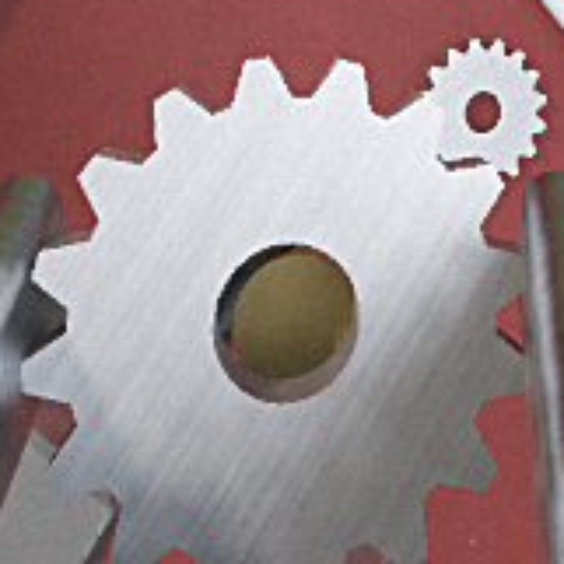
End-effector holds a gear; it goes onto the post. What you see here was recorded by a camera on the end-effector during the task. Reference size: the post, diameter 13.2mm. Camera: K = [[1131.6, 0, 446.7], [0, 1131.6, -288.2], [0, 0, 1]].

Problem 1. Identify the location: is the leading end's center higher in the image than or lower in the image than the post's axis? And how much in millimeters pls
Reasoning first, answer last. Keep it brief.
Leading end at (286, 302), post at (295, 325)
Gap along the axis ≈ 7.5 mm
Pushed straight on, it lands at (295, 293)
Its miss has a component of 31.8 px toward the top of the picture
Scale that way ≈ 10.83 px/mm
Offset = 31.8 / 10.83 = 2.9 mm
=> Higher, 2.9 mm

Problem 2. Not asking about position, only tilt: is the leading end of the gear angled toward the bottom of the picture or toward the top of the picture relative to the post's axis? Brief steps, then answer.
Leading end at (286, 302)
10 mm back along its center line: (287, 330)
If it were straight, that would be at (270, 316)
The difference has a component of 13.5 px toward the bottom of the picture
At about 12.58 px/mm, that's 13.5 / 12.58 = 1.1 mm
Its back end leans asin(1.1 / 10) = 6° that way, so its leading end points toward the top of the picture
=> Up

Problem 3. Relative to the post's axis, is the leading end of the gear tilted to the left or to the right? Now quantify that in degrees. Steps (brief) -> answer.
Leading end at (286, 302)
10 mm back along its center line: (287, 330)
If it were straight, that would be at (270, 316)
The difference has a component of 17.1 px to the right
At about 11.14 px/mm, that's 17.1 / 11.14 = 1.5 mm
Its back end leans asin(1.5 / 10) = 9° that way, so its leading end points to the left
=> Left, 9°

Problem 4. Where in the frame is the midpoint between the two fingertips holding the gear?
(295, 244)

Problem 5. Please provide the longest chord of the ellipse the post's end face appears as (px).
144 px

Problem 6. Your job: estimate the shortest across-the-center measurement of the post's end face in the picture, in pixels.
126 px

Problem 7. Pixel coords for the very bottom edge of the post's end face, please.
(292, 398)

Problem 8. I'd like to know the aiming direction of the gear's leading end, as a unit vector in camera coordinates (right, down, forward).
[-0.15, 0.25, 0.96]

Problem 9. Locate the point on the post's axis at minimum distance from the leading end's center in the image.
(285, 336)

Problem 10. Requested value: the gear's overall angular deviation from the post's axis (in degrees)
11°
